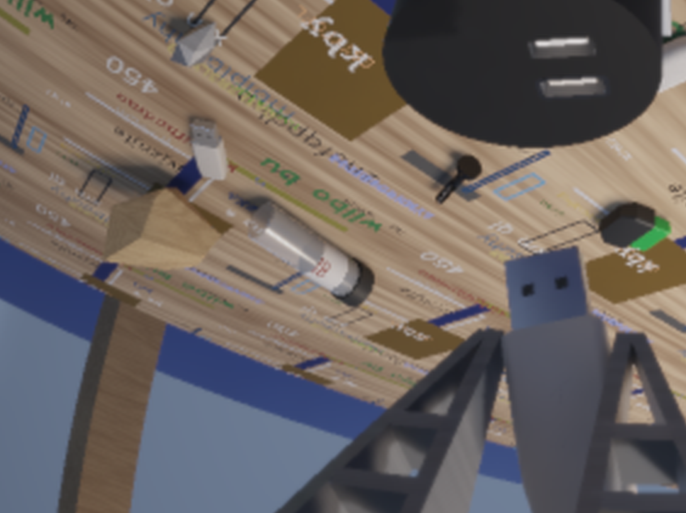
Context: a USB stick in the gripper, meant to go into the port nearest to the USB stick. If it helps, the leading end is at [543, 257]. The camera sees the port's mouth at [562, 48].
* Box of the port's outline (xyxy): [527, 37, 596, 59]
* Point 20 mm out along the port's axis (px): [553, 138]
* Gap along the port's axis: 42.2 mm
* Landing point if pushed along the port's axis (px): [561, 46]
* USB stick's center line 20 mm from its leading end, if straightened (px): [538, 384]
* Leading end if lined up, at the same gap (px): [544, 259]

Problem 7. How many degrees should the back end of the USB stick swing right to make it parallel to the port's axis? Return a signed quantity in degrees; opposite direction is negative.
-10

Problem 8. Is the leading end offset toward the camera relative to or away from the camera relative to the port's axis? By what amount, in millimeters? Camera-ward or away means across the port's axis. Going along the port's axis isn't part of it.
Toward, 0.7 mm

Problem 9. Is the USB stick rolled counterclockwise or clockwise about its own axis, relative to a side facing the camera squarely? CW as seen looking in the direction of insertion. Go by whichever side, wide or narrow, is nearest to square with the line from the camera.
Counterclockwise

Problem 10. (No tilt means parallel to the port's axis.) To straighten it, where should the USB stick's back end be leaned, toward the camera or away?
It should be leaned away from the camera.

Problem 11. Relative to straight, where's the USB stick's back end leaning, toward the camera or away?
It's leaning toward the camera.
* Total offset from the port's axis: 0.8 mm
